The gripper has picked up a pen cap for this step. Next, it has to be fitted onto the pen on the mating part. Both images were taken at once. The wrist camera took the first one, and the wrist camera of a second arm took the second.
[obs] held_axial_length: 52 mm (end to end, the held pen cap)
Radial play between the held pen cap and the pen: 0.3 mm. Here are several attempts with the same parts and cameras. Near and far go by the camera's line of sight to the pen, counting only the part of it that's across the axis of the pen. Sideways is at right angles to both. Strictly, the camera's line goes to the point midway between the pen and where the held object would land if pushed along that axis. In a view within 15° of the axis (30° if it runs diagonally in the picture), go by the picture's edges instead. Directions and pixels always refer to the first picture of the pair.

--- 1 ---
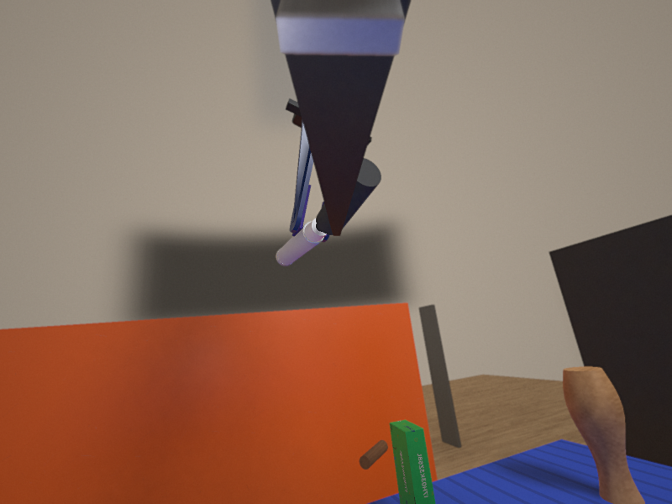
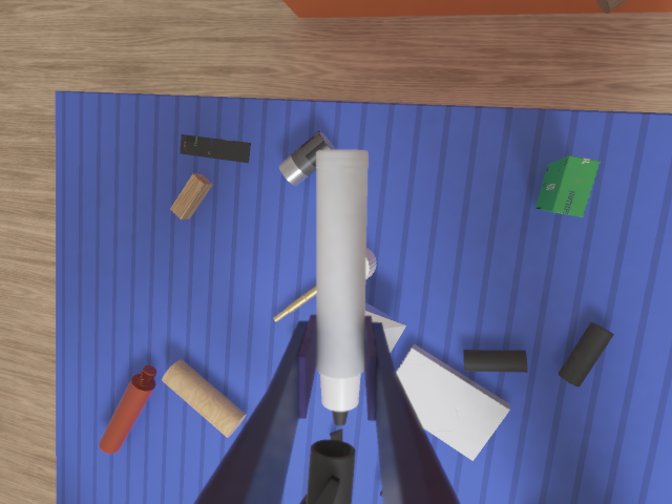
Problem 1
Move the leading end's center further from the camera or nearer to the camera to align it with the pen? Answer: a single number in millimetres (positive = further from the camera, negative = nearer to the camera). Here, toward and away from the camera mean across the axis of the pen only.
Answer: 7.5

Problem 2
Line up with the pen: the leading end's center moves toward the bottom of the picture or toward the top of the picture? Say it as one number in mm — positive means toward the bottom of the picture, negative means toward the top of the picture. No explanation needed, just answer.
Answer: -1.8

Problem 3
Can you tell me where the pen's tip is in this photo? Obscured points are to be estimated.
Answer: x=325, y=222

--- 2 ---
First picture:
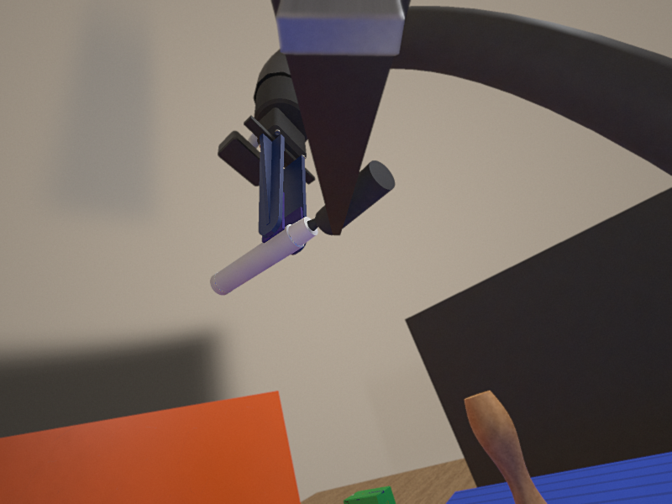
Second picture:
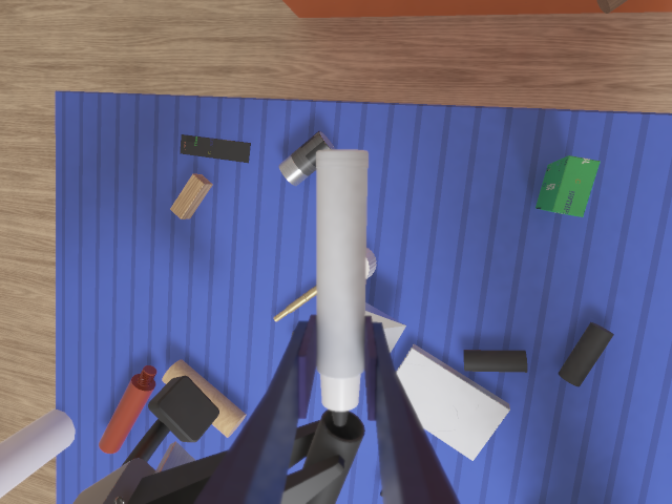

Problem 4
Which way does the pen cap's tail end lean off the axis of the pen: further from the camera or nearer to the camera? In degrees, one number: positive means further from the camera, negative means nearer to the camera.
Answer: -19

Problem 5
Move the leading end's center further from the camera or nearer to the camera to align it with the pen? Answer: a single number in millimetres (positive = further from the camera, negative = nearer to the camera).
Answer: 2.8

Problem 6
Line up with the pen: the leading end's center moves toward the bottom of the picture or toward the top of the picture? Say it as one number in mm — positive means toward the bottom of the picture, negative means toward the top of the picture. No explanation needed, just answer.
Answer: -4.0

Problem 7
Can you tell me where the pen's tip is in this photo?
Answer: x=321, y=219

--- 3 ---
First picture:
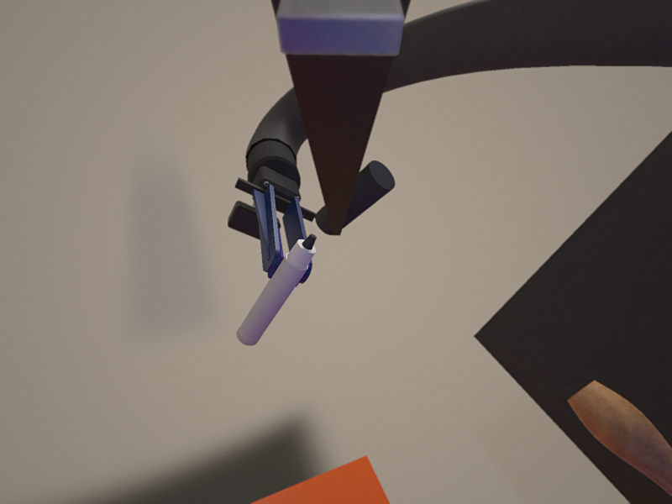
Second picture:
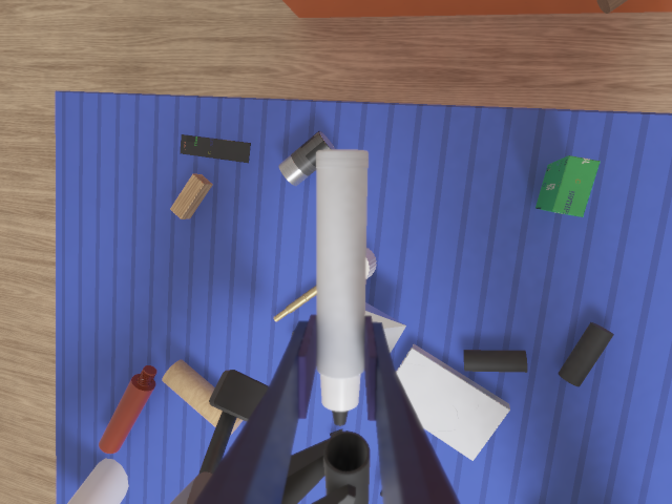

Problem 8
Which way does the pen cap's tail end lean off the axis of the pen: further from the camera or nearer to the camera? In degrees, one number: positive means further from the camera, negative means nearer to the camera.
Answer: -22

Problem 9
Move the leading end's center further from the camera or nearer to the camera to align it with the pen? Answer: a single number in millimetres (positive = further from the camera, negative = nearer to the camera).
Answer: -1.0

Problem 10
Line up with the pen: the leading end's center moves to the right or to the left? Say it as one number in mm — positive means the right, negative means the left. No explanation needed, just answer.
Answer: -2.6

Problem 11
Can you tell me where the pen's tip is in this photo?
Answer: x=313, y=236
